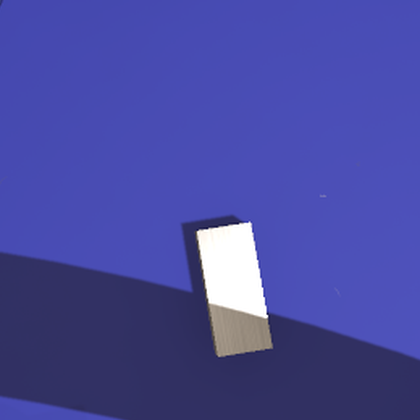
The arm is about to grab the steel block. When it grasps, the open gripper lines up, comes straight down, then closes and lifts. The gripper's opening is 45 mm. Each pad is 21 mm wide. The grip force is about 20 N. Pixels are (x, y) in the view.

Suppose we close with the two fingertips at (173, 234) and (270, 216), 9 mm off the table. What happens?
It's held firmly, and lifts cleanly.
